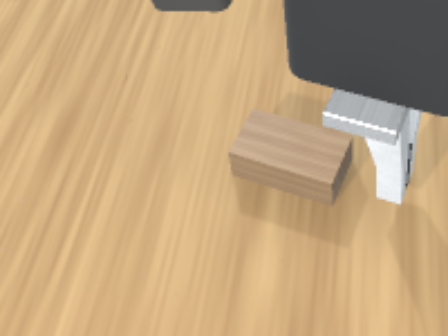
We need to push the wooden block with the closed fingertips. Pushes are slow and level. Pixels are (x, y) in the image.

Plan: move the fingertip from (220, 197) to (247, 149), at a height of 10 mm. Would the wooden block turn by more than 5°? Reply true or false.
true
